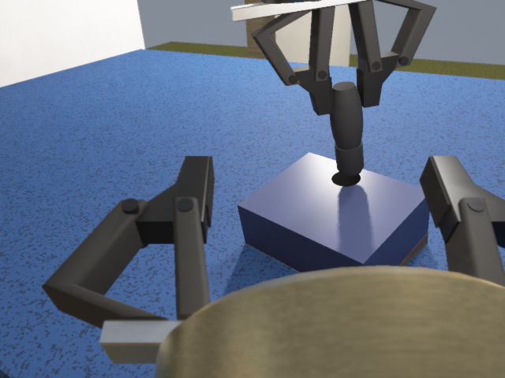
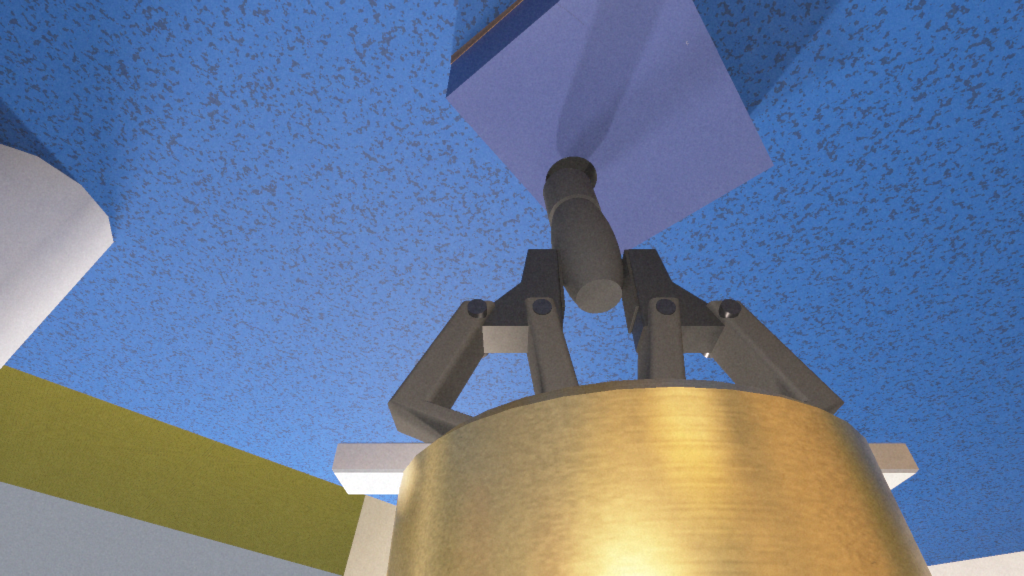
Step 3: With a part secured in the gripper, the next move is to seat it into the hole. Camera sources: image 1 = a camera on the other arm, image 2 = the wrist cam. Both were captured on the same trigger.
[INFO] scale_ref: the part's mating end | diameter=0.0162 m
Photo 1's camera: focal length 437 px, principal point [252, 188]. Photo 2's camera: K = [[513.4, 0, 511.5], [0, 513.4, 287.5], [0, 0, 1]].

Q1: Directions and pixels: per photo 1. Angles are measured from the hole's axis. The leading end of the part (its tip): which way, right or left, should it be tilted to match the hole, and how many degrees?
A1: Left, 2.4°
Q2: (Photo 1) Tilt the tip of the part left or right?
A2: Left
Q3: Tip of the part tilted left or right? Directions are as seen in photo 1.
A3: Right
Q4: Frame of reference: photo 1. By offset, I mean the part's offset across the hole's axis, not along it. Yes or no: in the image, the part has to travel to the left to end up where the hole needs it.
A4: Yes
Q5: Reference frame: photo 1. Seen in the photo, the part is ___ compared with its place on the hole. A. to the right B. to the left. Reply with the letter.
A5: A
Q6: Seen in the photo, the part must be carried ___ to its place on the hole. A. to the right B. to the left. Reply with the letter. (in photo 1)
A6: B
